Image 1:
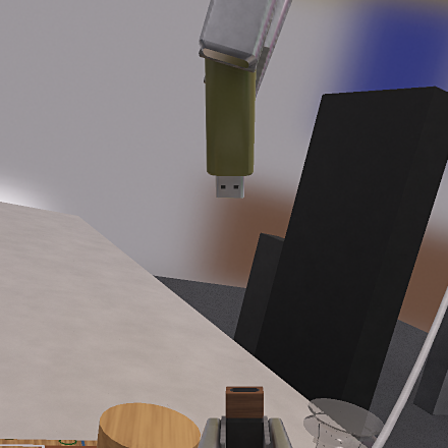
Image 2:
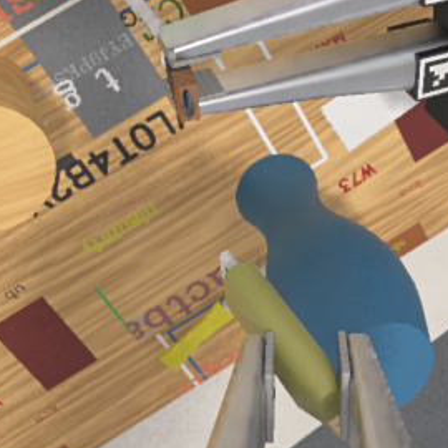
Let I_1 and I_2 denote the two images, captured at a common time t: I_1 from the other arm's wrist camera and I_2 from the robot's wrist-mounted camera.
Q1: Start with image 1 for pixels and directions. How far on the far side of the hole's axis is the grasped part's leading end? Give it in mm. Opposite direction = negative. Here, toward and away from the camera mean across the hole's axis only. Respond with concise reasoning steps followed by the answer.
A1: Image 1: leading end at [229, 197], hole at [244, 389]
Image 2: leading end at [225, 264], hole at [188, 103]
Let g be the gap along the axis, d the offset away from image 1's camera, and s the offset to the right in image 1
s ≈ -4.4 mm
In image 1 it looks 55.1 mm out along the axis: 0.93 g + 0.37 d + 0.01 s = 55.1
In image 2 it looks -3.2 mm across the axis (right is positive): -0.99 d + 0.16 s = -3.2
Solving: g = 58.3 mm, d = 2.5 mm
Final answer: 2.5
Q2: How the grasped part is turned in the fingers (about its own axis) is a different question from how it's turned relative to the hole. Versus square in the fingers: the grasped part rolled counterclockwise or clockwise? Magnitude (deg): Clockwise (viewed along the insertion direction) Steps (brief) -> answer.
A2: Across its leading end, its midline runs from [215, 197] to [243, 197]
Square in the fingers, that would run from [215, 197] to [243, 197]
So it's rolled about 0°
Final answer: 0 degrees
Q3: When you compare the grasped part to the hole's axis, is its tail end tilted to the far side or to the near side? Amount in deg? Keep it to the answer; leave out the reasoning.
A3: near side, 14 degrees
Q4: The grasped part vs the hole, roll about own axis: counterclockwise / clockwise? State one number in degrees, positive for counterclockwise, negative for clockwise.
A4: -1
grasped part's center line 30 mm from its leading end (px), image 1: [230, 86]
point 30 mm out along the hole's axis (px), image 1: [244, 294]
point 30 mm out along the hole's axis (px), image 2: [210, 169]
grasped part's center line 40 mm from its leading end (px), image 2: [319, 391]
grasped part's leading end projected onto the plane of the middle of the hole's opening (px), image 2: [180, 118]
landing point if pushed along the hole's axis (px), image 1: [230, 386]
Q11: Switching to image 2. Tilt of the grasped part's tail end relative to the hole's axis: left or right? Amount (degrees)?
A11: right, 14 degrees
